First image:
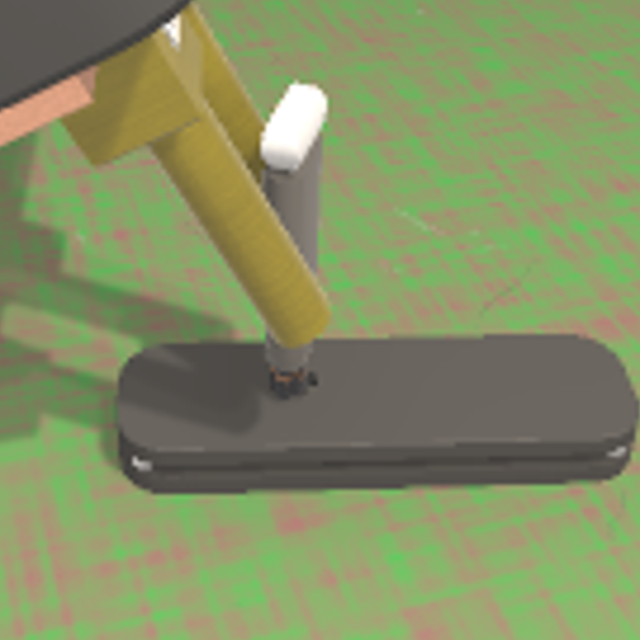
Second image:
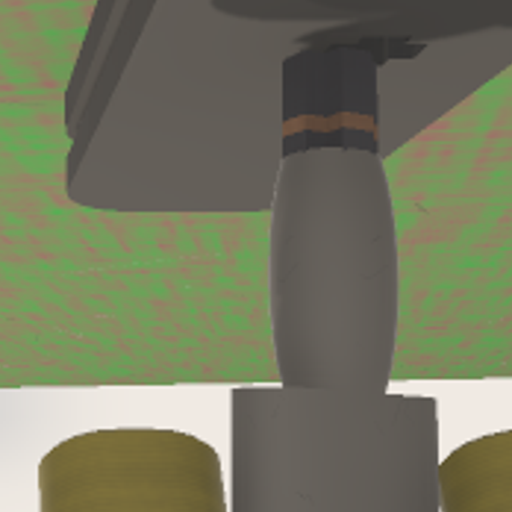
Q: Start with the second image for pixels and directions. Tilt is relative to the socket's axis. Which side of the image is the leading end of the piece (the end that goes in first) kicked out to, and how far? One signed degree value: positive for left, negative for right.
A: -2°

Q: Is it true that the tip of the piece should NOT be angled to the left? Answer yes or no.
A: no

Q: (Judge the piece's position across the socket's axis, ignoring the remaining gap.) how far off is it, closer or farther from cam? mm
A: closer, 3.4 mm

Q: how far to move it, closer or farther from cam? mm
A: farther, 3.4 mm

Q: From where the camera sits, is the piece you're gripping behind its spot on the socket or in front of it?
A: In front

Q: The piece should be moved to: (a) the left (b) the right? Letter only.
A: b

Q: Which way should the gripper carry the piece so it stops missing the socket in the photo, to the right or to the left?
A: It should carry it to the right.

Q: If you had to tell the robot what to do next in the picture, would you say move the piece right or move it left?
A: I'd say move it right.
